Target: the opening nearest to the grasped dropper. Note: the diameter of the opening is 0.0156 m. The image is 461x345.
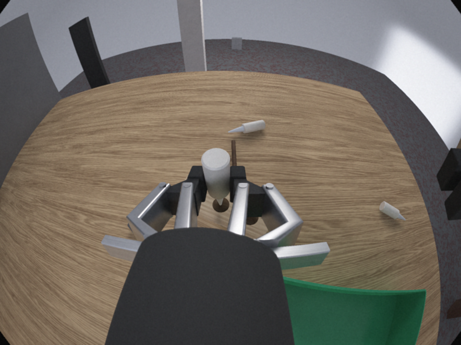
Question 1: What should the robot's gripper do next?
It's lined up and straight, so guide it straight in.
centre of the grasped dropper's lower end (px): (220, 204)
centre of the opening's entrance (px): (220, 204)
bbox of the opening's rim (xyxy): [212, 197, 229, 212]
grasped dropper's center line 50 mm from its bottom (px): (216, 171)
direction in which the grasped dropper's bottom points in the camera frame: [0.00, 0.57, 0.82]
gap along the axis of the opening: 4.8 mm
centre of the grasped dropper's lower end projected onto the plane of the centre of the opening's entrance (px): (220, 206)
